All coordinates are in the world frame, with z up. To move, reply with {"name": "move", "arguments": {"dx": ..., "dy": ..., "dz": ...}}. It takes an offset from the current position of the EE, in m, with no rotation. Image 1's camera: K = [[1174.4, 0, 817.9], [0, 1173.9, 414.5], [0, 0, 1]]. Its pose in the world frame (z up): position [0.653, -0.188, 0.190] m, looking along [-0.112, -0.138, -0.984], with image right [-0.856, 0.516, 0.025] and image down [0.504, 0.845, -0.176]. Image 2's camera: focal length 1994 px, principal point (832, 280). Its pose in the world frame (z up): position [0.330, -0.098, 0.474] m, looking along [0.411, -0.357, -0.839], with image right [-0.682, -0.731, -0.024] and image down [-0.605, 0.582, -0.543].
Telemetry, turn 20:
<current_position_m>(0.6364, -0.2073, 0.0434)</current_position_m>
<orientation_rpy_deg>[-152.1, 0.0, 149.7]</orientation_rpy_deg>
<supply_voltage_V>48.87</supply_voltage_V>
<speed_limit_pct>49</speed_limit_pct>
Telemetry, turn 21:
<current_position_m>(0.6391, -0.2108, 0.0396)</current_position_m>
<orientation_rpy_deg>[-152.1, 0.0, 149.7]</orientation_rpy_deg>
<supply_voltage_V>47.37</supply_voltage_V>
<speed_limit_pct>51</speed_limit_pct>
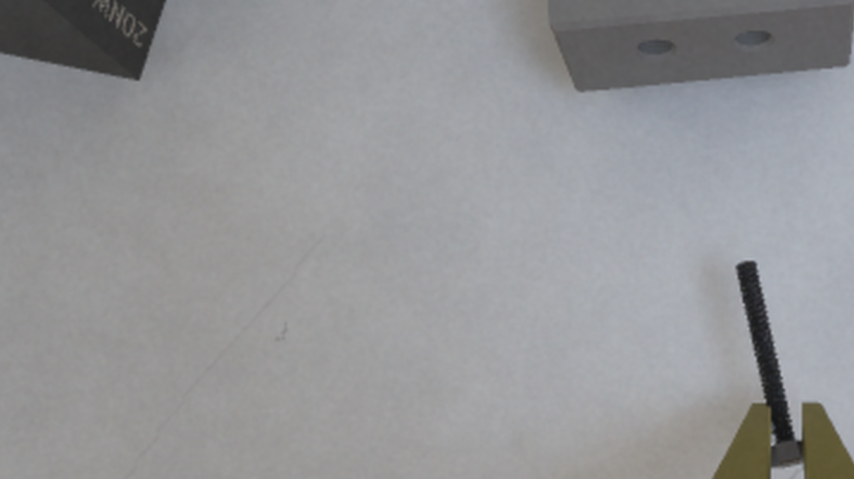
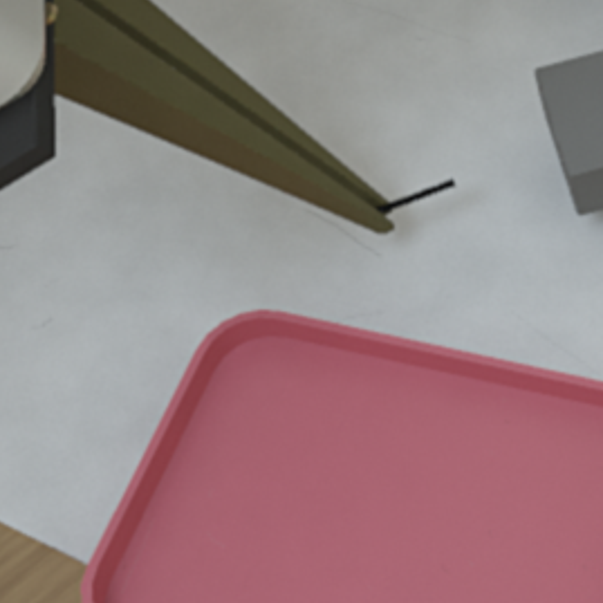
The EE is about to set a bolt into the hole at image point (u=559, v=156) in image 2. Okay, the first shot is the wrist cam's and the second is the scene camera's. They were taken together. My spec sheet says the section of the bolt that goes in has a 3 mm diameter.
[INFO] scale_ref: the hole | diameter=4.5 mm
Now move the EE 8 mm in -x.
{"name": "move", "arguments": {"dx": -0.0080, "dy": 0.0000, "dz": 0.0000}}

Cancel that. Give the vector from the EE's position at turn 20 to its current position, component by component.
(0.0027, -0.0035, -0.0038)
